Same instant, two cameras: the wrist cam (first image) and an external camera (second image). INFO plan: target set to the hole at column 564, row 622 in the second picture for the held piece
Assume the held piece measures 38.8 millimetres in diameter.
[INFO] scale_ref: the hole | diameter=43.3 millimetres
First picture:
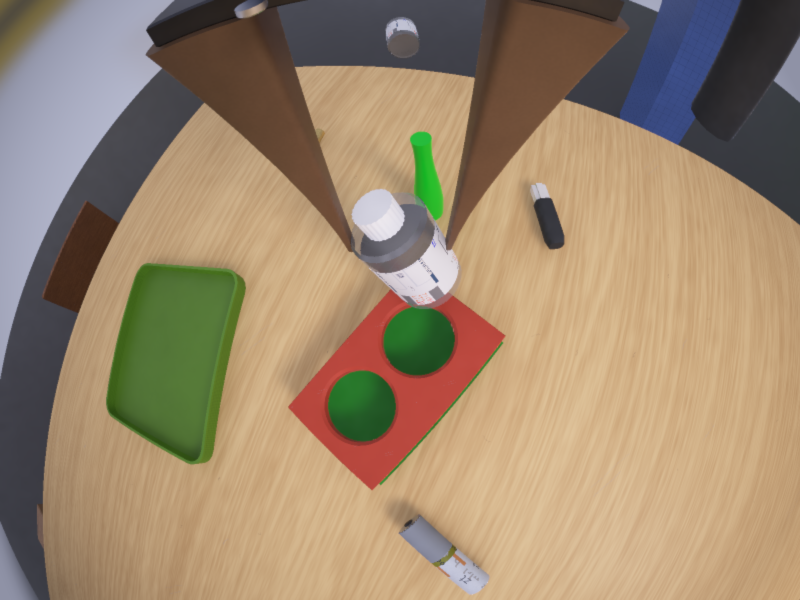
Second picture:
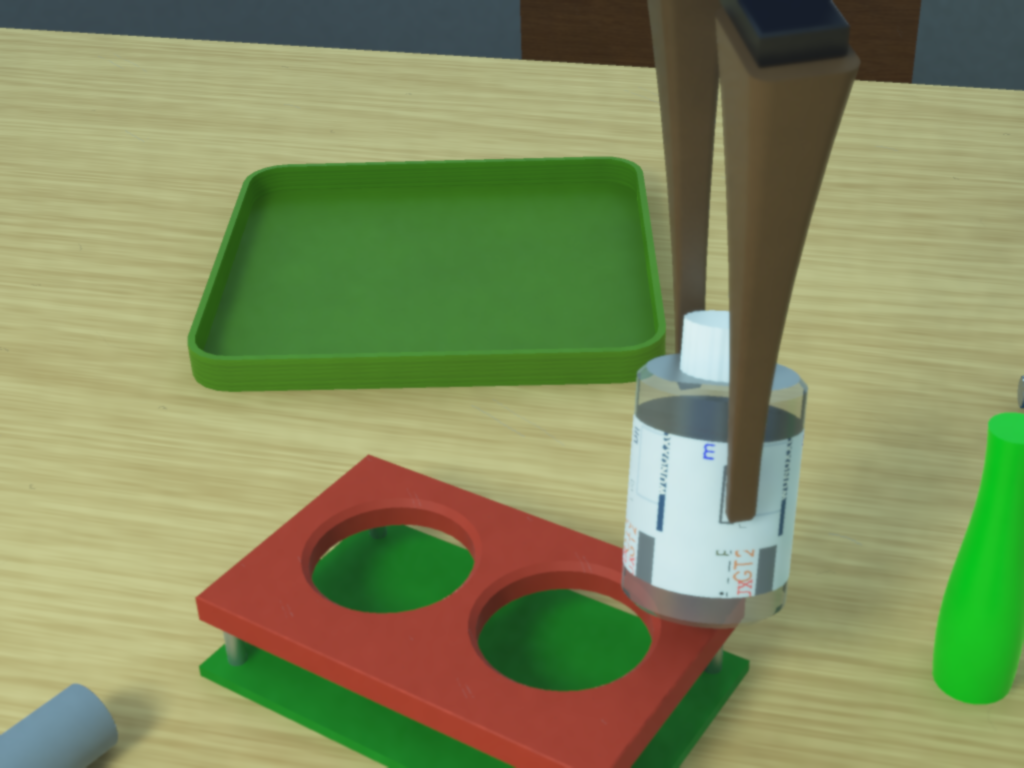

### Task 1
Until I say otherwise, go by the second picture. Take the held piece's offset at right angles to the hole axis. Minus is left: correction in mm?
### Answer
-33.0 mm
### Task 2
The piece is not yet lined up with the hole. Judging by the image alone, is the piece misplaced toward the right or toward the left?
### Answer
Toward the right
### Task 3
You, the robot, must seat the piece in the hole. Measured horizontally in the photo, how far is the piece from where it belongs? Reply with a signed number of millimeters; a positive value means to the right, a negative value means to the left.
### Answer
+33.0 mm
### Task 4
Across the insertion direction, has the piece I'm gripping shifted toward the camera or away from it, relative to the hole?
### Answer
It has shifted toward the camera.
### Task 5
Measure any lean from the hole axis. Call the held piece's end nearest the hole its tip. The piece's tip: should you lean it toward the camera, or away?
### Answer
away
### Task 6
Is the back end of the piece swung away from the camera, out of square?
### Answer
Yes
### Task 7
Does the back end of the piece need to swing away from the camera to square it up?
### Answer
No
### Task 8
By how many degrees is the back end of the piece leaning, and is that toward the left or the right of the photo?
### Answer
3°, toward the right.
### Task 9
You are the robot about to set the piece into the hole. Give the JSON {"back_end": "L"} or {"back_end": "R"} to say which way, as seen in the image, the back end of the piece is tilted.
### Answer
{"back_end": "R"}
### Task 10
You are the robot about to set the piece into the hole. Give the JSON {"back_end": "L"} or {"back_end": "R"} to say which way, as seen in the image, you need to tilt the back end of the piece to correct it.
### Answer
{"back_end": "L"}
